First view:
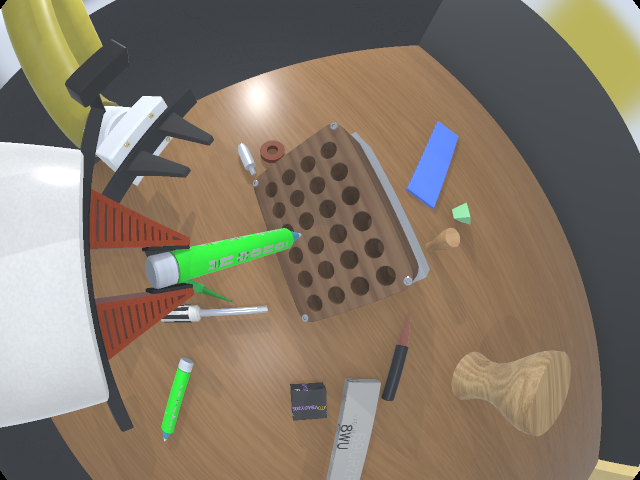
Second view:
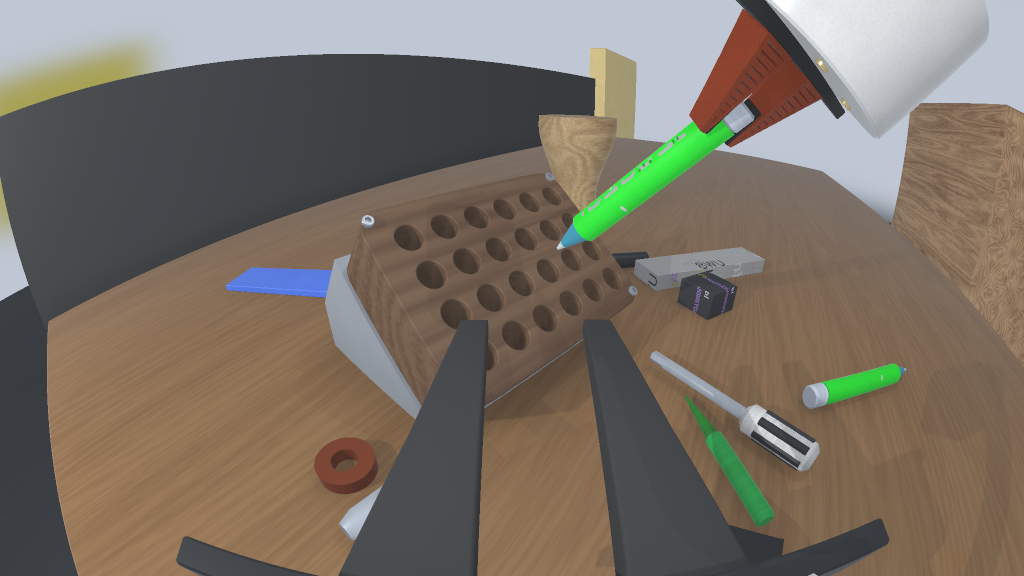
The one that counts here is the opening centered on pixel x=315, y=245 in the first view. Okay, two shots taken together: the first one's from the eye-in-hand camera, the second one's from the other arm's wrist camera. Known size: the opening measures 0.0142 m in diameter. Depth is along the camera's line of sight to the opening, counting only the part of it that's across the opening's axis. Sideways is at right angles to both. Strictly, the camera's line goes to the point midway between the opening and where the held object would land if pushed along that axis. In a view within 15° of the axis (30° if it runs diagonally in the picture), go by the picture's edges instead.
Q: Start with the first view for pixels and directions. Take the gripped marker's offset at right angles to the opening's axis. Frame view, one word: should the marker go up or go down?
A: down
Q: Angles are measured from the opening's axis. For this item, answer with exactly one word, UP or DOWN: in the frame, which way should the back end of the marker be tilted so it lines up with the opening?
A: UP
